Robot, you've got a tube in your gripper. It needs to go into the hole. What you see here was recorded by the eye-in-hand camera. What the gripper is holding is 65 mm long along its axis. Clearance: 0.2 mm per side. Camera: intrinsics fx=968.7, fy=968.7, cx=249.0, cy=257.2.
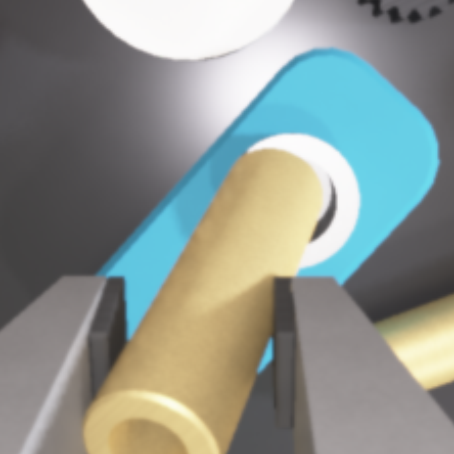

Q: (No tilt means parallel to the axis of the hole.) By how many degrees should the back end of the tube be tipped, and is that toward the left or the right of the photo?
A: 13°, toward the right.

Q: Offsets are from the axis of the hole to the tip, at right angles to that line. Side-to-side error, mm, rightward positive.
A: -3.3 mm

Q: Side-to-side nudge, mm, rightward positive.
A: 3.3 mm

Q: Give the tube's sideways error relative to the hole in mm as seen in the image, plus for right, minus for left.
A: -3.3 mm

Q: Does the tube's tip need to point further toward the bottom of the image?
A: Yes

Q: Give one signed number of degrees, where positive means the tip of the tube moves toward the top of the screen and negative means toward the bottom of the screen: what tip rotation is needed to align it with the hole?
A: -22

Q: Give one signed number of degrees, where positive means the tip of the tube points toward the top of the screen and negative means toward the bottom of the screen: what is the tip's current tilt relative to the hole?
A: 22

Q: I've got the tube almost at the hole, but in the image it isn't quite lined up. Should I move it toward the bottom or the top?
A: bottom
